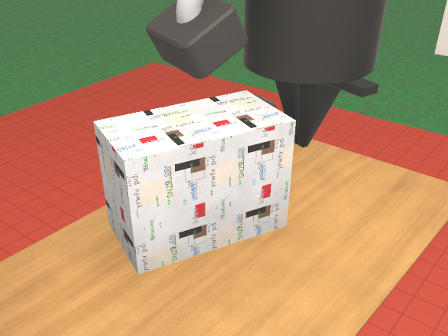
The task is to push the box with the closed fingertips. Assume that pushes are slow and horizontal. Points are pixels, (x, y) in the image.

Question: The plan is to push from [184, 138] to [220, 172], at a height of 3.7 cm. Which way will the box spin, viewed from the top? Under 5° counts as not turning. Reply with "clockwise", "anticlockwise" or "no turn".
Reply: clockwise
